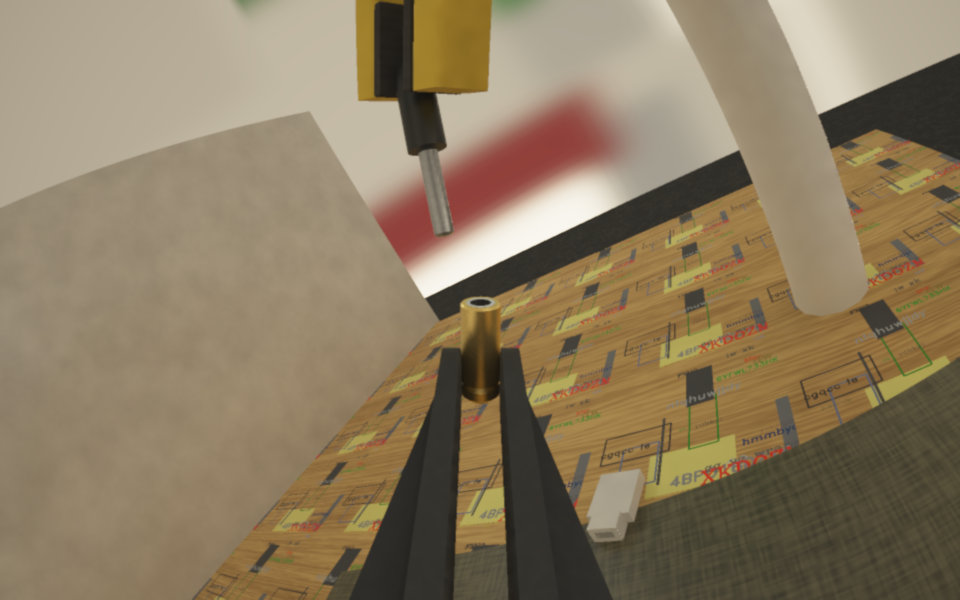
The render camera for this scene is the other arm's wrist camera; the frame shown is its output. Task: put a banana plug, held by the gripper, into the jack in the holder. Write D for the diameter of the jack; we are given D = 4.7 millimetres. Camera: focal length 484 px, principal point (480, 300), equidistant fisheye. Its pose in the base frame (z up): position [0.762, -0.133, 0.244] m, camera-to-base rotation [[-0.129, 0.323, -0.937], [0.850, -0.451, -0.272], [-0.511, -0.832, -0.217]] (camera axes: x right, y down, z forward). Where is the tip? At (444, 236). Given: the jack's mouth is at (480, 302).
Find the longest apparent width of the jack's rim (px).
21 px
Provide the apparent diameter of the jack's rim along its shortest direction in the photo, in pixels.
7 px
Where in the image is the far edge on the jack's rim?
(480, 299)
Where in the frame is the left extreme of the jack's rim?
(469, 302)
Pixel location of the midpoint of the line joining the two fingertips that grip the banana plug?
(418, 95)
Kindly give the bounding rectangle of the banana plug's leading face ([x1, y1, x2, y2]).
[437, 234, 451, 237]
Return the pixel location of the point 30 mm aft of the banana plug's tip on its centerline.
(416, 96)
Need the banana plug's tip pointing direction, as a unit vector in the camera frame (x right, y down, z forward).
[0.20, 0.98, 0.05]
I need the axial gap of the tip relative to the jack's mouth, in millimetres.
16.1 mm
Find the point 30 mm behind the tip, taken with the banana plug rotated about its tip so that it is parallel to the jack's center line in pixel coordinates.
(443, 82)
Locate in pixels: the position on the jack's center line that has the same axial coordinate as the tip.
(480, 229)
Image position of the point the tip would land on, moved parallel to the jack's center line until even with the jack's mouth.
(446, 313)
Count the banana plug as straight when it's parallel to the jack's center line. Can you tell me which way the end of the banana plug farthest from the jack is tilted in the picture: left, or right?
Left
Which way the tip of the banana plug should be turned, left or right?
It should be turned to the left.
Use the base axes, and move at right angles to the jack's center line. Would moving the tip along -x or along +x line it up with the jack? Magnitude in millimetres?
-x, 7.4 mm
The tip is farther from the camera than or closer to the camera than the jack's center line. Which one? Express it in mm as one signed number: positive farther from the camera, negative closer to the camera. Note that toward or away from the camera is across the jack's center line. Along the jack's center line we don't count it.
-6.3
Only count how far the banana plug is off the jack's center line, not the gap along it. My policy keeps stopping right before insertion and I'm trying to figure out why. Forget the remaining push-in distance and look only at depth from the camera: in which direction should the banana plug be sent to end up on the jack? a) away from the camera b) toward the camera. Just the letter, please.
a
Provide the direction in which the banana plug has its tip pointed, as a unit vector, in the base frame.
[0.25, -0.28, -0.93]
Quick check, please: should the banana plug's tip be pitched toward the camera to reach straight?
No
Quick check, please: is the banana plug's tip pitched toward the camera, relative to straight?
Yes
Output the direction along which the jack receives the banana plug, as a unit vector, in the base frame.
[0.00, -0.51, -0.86]
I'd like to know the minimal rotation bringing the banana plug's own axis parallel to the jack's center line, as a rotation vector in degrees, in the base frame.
[-14, 12, -7]
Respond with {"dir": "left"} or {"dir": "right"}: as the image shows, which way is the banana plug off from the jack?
{"dir": "left"}
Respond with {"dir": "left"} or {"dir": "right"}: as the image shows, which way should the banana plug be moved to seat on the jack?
{"dir": "right"}
